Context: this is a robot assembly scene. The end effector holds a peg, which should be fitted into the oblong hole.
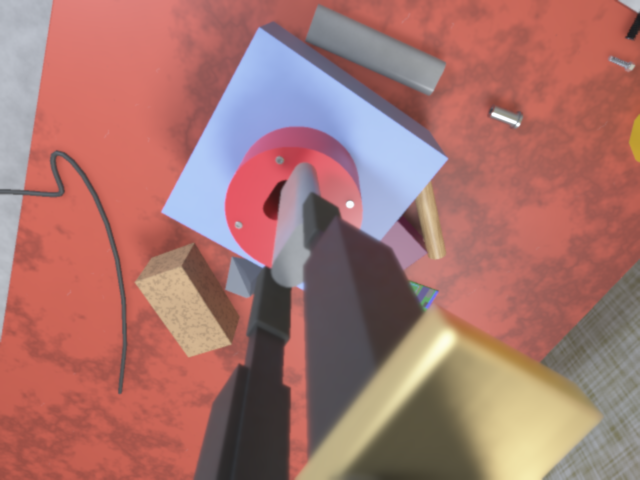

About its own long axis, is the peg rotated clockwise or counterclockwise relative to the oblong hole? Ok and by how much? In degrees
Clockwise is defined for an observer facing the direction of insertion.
1° counterclockwise
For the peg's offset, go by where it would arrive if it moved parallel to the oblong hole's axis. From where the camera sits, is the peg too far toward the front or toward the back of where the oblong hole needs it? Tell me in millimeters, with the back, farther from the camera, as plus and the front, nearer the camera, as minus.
-20.7 mm
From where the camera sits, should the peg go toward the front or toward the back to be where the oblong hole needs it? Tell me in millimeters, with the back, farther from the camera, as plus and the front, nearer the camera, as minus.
+20.7 mm
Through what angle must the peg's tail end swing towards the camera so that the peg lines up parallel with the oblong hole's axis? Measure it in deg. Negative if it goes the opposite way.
-8
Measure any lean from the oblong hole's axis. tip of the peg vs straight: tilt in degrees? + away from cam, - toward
+8°
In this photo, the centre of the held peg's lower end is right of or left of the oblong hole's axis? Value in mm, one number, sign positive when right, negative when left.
+8.4
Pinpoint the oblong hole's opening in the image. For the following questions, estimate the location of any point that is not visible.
(281,200)
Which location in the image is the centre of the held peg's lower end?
(298,184)
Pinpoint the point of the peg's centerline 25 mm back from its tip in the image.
(299,195)
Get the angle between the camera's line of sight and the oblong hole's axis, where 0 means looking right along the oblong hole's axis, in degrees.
25
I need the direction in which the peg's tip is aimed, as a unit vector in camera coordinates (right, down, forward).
[-0.05, -0.36, 0.93]
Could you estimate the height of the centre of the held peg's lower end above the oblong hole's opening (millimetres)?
16.4
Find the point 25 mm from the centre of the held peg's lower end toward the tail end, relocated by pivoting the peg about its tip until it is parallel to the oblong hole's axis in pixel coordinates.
(295,201)
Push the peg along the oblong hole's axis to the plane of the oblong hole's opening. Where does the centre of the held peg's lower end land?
(300,174)
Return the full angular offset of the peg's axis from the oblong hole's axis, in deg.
9
